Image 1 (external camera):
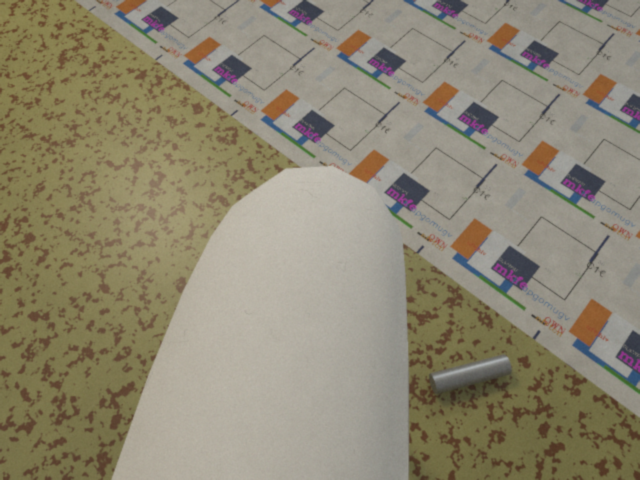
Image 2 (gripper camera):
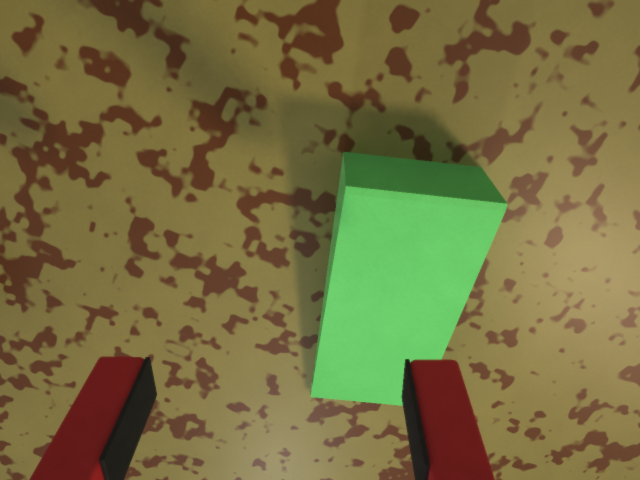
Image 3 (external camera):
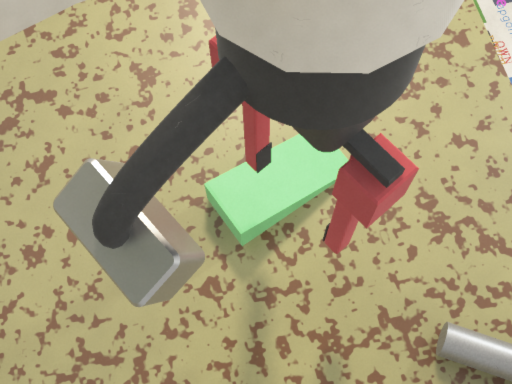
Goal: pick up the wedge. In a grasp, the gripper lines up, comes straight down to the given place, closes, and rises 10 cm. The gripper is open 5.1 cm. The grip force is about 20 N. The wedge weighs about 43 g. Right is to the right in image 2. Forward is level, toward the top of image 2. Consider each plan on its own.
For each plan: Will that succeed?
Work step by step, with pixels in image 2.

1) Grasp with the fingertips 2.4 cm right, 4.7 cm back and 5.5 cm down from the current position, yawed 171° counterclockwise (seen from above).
Open fingertips: [294, 362] and [444, 382]
Their height above the table: 0.3 cm
Way in: clear.
The fingers overlap it by 0.5 cm from their tips.
Width at the pads: 3.8 cm
Once gripped, the pads press on it head-on.
Weight: about 43 g
Center of mass: [395, 275], 4.2 cm horizontally from the middle of where it's gripped
The pads can hold that.
Answer: Yes.

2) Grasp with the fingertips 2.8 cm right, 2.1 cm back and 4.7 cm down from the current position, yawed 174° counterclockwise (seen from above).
Open fingertips: [301, 313] and [469, 329]
Their height above the table: 1.1 cm
Way in: clear.
The fingers overlap it by 0.4 cm from their tips.
Width at the pads: 3.7 cm
Once gripped, the pads press on it head-on.
Weight: about 43 g
Center of mass: [395, 275], 1.5 cm horizontally from the middle of where it's gripped
The pads can hold that.
Answer: Yes.

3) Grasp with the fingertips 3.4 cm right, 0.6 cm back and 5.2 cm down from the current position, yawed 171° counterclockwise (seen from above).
Open fingertips: [322, 259] and [492, 284]
Their height above the table: 0.6 cm
Way in: clear.
The fingers overlap it by 1.2 cm from their tips.
Width at the pads: 3.8 cm
Once gripped, the pads press on it head-on.
Weight: about 43 g
Center of mass: [395, 275], 0.0 cm horizontally from the middle of where it's gripped
The pads can hold that.
Answer: Yes.

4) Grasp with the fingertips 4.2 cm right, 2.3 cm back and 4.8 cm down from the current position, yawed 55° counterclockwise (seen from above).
Open fingertips: [381, 380] and [492, 269]
Their height above the table: 1.0 cm
Way in: clear.
The fingers overlap it by 0.7 cm from their tips.
They meet a corner or a slope.
That's too steep for friction to hold.
Answer: No.

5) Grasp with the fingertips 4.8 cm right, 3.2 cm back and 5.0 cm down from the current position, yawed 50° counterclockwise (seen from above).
Open fingertips: [392, 392] and [511, 294]
Their height above the table: 0.8 cm
Way in: clear.
The fingers overlap it by 0.4 cm from their tips.
They meet a corner or a slope.
That's too steep for friction to hold.
Answer: No.
